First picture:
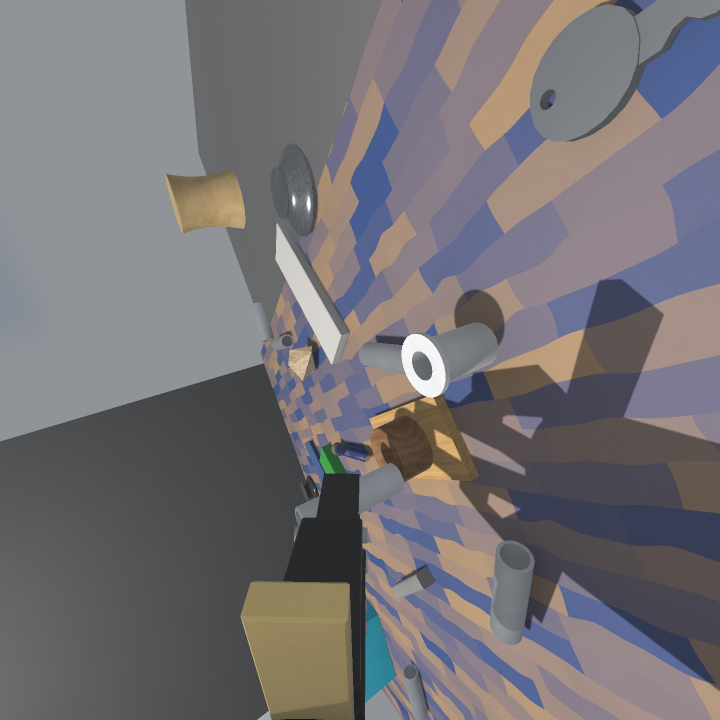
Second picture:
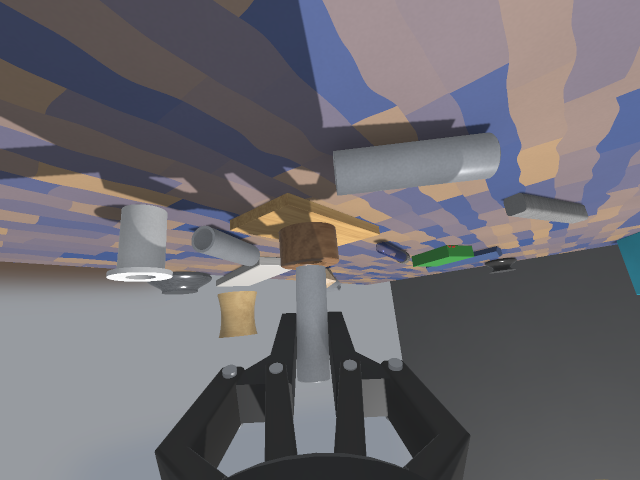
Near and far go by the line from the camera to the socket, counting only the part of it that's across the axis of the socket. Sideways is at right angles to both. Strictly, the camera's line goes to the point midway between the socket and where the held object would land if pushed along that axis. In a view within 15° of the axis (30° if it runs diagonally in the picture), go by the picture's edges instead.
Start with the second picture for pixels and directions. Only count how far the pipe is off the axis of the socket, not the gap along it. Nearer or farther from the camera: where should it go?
farther

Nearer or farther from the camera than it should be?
nearer

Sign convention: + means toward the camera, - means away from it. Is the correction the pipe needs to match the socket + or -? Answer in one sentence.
The correction is -.

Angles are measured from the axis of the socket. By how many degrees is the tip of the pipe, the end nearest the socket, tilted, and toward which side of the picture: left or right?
3° to the right

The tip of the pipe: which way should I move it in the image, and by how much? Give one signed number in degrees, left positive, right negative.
3°
